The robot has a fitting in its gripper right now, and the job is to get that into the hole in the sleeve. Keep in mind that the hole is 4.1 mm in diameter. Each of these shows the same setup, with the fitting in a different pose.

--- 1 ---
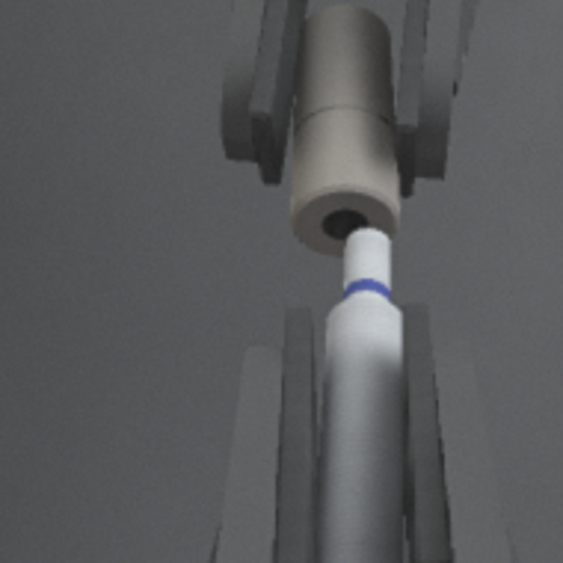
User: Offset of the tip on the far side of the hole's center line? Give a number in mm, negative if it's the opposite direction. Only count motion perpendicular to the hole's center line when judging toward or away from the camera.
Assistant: -0.8
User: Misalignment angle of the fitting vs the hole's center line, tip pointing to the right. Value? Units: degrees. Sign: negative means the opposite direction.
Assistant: 2

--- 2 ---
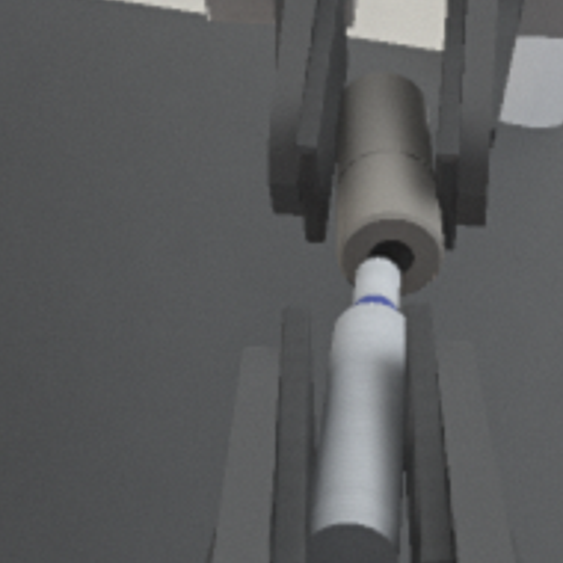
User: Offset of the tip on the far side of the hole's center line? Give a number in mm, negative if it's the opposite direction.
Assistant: -0.7
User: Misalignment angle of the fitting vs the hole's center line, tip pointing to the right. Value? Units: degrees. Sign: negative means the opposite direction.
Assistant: 5

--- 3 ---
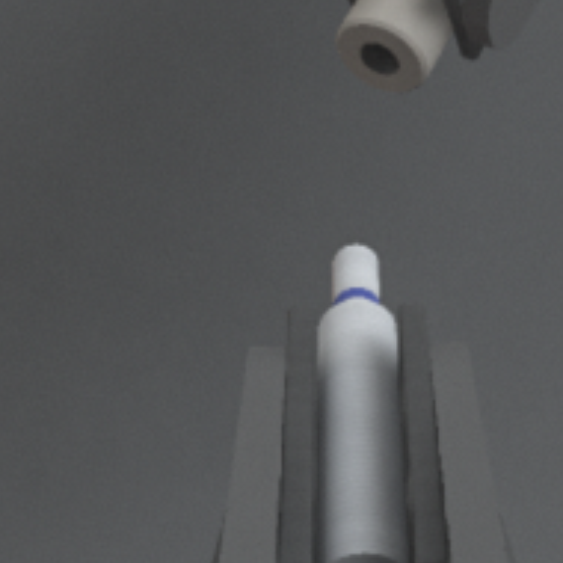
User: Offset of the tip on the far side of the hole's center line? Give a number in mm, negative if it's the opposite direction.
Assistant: 1.6
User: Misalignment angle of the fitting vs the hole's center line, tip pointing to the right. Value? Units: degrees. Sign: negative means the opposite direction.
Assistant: -18

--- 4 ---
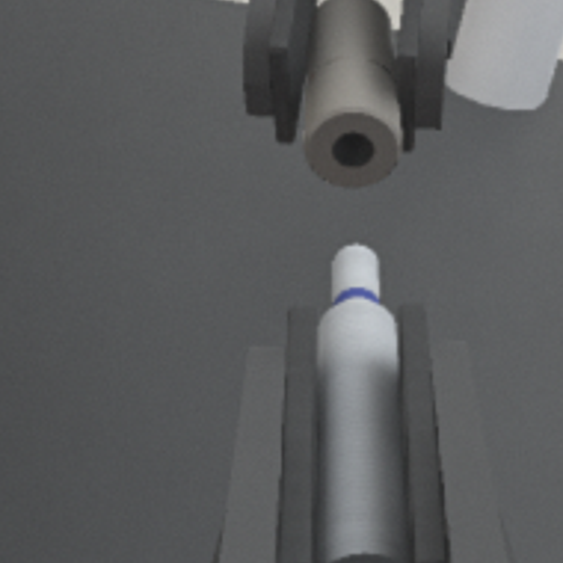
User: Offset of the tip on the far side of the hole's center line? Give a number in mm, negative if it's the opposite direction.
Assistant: 0.0
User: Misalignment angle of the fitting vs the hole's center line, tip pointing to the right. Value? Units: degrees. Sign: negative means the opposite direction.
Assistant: 0
